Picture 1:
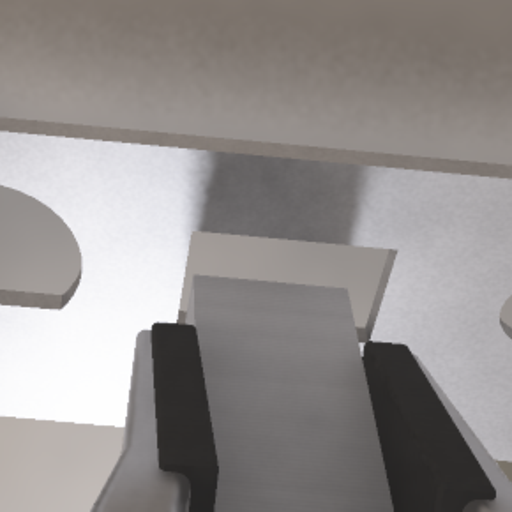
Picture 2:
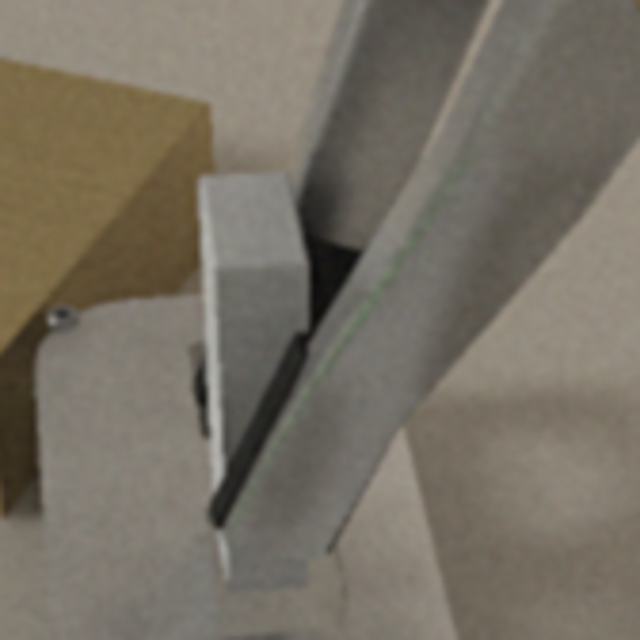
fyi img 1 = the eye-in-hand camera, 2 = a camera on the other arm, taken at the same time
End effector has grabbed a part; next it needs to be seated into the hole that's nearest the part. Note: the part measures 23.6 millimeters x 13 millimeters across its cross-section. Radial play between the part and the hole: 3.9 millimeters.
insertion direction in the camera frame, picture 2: [-0.04, 0.69, 0.72]

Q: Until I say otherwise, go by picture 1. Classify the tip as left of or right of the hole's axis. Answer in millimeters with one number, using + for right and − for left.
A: -3.4
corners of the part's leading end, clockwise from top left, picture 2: [217, 501], [288, 496], [305, 587], [230, 593]
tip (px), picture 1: [263, 308]

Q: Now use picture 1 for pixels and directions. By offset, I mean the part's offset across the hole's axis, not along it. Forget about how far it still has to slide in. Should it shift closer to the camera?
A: Yes

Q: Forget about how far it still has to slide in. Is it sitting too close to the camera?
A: No
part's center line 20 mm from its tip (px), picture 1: [275, 420]
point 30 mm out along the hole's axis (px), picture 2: [273, 419]
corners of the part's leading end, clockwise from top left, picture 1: [196, 274], [342, 288], [327, 341], [186, 328]
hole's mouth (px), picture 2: [277, 564]
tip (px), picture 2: [260, 543]

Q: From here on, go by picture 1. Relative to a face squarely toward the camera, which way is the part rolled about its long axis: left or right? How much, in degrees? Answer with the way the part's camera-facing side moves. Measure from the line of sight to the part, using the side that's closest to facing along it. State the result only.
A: 13° right
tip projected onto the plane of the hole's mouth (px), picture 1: [262, 297]
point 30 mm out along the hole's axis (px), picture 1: [306, 463]
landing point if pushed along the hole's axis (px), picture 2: [261, 554]
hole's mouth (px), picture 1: [283, 289]

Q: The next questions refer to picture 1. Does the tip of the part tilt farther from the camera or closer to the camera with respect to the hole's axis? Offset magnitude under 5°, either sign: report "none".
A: none
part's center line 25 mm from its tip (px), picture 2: [257, 422]
